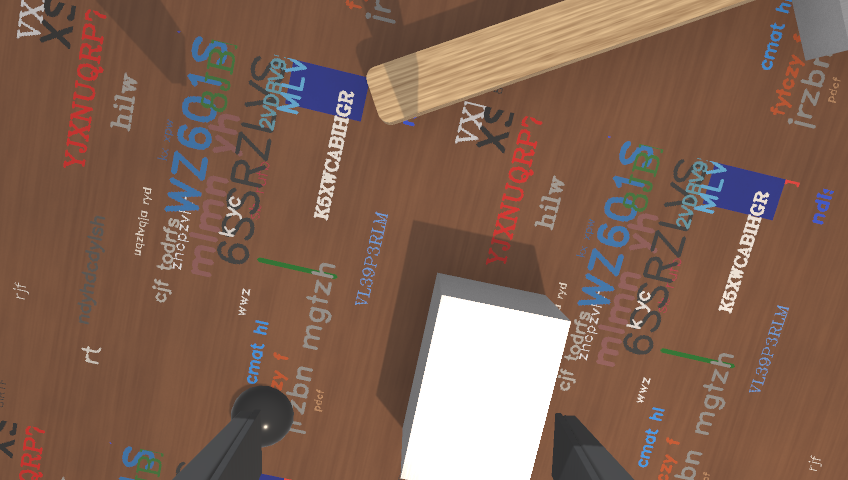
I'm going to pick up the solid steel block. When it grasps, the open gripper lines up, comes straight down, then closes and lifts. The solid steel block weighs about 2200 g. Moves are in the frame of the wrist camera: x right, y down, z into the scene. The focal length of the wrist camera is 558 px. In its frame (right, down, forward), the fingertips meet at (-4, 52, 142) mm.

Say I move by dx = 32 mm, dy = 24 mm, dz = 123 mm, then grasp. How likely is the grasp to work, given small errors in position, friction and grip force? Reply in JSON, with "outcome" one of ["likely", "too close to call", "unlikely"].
{"outcome": "too close to call"}

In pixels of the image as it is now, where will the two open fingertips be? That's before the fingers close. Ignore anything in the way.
(405, 398) and (561, 400)

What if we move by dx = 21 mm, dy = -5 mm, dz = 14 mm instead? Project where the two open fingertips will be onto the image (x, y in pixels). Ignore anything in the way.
(352, 406) and (616, 409)
